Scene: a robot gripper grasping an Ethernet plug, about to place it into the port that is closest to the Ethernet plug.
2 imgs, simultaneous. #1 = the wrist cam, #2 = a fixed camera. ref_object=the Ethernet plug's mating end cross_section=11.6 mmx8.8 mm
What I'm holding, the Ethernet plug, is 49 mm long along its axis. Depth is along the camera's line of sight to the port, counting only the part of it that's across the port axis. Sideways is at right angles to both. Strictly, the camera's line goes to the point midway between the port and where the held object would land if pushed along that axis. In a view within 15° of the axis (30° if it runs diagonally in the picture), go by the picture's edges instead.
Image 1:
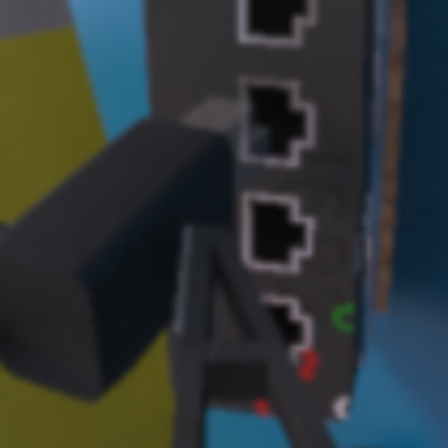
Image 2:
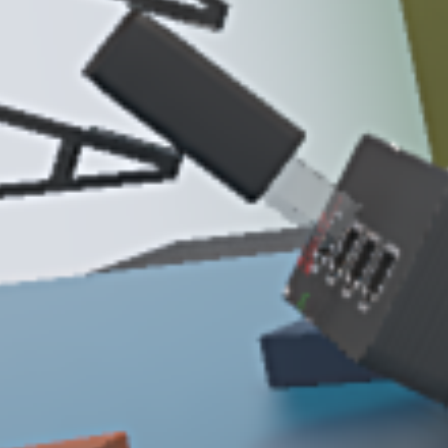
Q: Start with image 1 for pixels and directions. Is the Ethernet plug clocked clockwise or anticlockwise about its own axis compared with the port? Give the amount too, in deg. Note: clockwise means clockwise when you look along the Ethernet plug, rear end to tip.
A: 0°
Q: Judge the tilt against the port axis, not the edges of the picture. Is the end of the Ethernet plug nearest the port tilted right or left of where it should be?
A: right
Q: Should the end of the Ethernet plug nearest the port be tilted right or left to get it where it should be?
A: left
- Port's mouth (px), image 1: (269, 122)
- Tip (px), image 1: (232, 136)
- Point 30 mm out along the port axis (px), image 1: (220, 231)
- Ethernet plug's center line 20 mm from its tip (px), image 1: (168, 201)
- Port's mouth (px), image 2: (363, 259)
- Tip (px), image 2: (345, 220)
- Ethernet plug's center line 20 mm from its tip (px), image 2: (250, 148)
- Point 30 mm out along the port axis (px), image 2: (201, 180)
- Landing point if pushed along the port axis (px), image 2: (375, 235)
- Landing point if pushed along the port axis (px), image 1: (241, 119)
